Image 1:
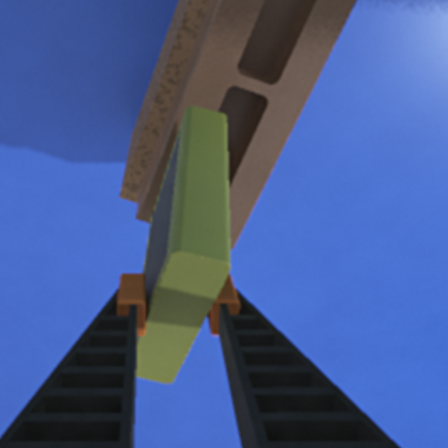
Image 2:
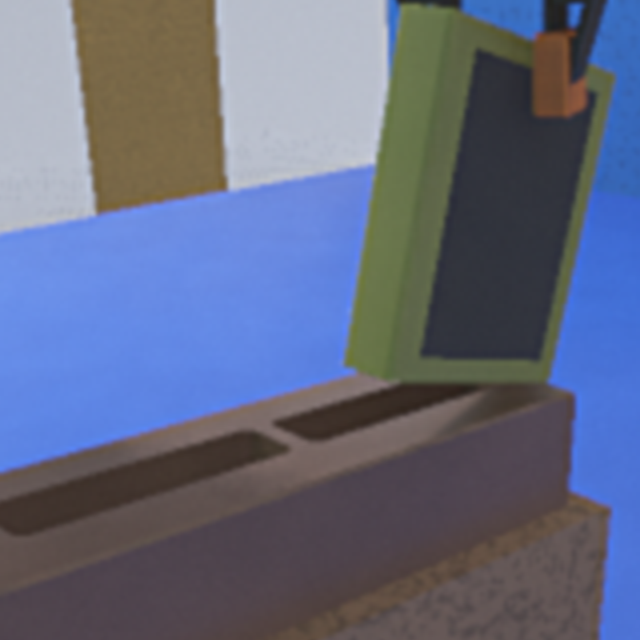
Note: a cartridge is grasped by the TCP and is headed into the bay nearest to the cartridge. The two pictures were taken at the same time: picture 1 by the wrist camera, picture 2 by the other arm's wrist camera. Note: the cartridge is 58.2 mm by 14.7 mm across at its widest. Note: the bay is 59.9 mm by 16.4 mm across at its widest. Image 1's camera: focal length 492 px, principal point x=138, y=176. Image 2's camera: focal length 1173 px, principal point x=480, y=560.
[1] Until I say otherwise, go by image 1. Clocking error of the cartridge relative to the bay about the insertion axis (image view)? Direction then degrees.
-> CCW 5 deg
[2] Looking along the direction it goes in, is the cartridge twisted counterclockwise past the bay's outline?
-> Yes.
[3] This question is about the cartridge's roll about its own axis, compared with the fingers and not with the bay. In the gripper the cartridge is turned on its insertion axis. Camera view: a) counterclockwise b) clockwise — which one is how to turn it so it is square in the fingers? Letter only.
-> a
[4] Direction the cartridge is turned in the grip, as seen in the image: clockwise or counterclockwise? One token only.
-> clockwise
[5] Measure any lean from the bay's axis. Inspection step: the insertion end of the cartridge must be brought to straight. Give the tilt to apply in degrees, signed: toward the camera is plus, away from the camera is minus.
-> -13°
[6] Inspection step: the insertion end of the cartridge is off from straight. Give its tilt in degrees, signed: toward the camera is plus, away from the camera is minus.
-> 13°
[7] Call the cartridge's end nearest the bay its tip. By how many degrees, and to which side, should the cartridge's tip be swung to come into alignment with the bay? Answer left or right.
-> 7 degrees, left
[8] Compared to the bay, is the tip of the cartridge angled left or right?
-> Right.
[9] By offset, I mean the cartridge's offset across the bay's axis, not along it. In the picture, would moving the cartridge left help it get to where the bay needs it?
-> No
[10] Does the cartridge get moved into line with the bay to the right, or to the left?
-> right
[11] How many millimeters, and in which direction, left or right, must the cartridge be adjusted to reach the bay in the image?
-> 13.5 mm, right
